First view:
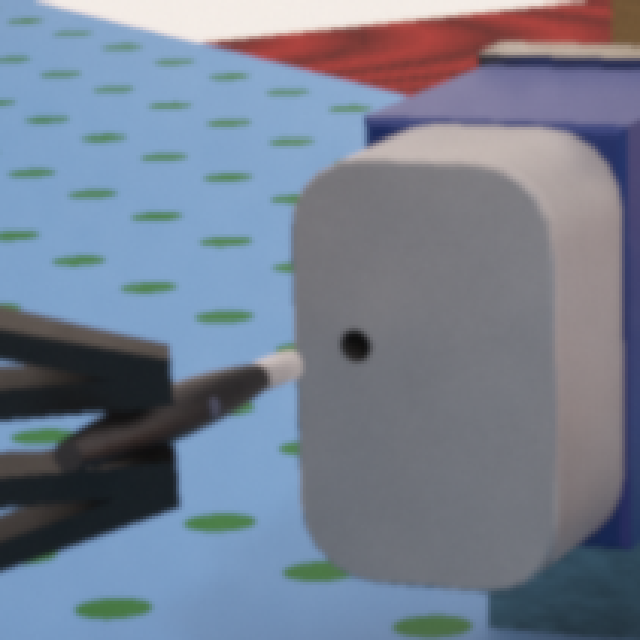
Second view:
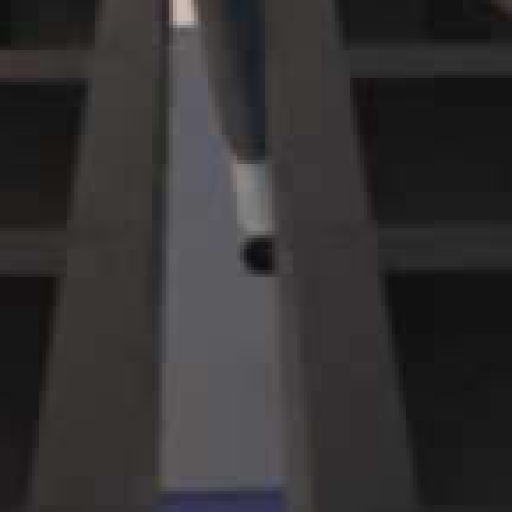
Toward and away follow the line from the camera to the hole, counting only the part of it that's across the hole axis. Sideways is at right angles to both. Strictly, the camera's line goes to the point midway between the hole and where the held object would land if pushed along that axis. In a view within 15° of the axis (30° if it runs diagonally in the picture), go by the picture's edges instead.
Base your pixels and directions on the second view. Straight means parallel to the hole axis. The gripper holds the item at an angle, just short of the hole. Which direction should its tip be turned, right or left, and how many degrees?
Left, 3 degrees
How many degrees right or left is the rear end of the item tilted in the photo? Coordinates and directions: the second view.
3° left.
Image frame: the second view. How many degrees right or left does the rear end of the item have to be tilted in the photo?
3° right.
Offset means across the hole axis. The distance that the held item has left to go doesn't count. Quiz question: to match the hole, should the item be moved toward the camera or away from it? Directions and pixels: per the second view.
Away from it
